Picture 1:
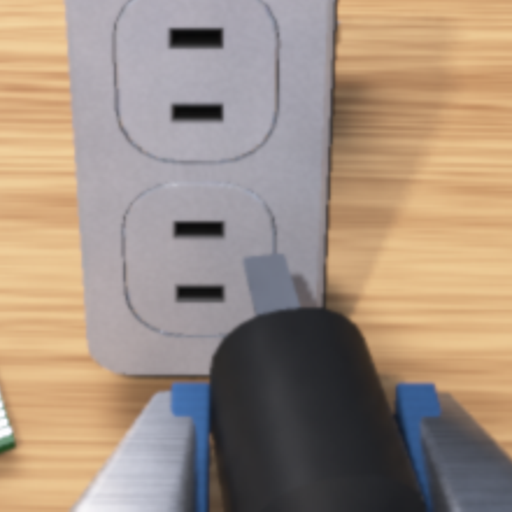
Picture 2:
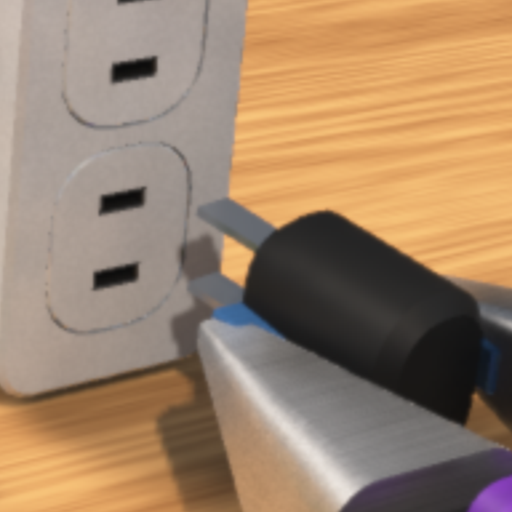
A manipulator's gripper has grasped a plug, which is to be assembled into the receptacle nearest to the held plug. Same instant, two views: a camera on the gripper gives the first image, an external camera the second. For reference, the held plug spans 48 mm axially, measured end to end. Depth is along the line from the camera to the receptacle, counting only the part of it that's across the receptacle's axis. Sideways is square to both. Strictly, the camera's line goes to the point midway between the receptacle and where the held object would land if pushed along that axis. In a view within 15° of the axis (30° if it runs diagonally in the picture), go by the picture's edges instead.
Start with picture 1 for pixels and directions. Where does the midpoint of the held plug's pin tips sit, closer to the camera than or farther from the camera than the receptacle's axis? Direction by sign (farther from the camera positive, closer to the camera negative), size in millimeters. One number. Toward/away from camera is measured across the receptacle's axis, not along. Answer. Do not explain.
-1.4
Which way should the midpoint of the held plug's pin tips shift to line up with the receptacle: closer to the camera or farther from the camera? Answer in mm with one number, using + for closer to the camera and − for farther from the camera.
-1.4
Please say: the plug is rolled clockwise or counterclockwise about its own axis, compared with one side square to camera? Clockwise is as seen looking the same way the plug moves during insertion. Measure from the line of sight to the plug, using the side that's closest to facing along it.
Clockwise
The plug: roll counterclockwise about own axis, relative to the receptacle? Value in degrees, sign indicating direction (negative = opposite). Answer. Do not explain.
0
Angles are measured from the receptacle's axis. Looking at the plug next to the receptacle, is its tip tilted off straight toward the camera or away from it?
Its tip is tilted off toward the camera.
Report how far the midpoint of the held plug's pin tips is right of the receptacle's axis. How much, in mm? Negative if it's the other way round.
10.1
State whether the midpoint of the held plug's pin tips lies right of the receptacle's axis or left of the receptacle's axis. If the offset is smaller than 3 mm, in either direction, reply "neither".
Right
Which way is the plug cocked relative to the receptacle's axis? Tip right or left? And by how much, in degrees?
9 degrees left
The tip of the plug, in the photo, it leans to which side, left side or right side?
left
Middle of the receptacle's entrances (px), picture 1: [199, 262]
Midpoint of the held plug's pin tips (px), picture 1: [262, 290]
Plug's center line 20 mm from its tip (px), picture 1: [288, 391]
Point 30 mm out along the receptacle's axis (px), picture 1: [192, 405]
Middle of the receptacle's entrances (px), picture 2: [119, 238]
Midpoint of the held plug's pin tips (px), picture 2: [205, 242]
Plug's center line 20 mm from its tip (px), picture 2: [296, 301]
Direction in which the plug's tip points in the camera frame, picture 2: [-0.64, -0.31, 0.71]
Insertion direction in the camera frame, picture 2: [-0.52, -0.29, 0.81]
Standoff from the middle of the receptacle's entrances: 8.5 mm
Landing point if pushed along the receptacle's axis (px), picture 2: [175, 218]
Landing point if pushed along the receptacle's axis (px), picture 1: [261, 255]
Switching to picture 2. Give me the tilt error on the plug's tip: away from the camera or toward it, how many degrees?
Toward the camera, 8°
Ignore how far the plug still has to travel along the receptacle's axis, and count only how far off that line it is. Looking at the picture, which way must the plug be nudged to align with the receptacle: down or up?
Down
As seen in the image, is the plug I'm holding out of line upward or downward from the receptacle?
upward
